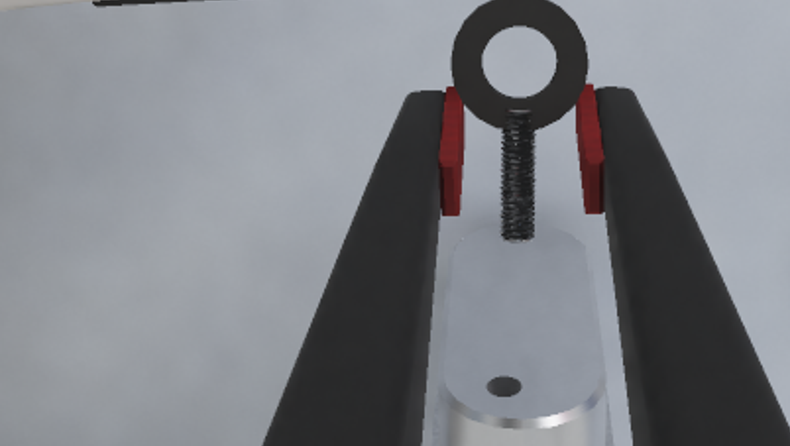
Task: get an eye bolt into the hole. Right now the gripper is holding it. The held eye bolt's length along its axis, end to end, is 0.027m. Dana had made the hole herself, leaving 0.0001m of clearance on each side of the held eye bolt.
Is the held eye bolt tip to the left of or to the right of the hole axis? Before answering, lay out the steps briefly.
Tip at (517, 238), hole at (504, 386)
Gap along the axis ≈ 20.9 mm
Pushed straight in, it lands at (519, 397)
Its miss has a component of 14.8 px to the right
Scale that way ≈ 8.46 px/mm
Offset = 14.8 / 8.46 = 1.7 mm
Final answer: Right

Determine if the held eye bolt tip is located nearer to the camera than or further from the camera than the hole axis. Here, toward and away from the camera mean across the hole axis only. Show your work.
Tip at (517, 238), hole at (504, 386)
Gap along the axis ≈ 20.9 mm
Pushed straight in, it lands at (519, 397)
Its miss has a component of 11.1 px nearer to the camera
Scale that way ≈ 4.98 px/mm
Offset = 11.1 / 4.98 = 2.2 mm
Final answer: Nearer

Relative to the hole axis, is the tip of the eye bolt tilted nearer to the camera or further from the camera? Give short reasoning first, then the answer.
If it were straight, the eye bolt would be seen about 62° from end-on
It's seen about 73° from end-on
Its rear end leans 73 - 62 = 11° further from the camera, so its tip points nearer to the camera
Final answer: Nearer

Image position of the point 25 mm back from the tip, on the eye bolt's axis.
(519, 16)

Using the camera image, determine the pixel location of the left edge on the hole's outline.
(486, 386)

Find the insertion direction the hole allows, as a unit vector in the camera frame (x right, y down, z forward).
[0.02, 0.95, 0.31]

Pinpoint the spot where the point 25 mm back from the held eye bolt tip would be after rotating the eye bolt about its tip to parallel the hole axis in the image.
(514, 26)
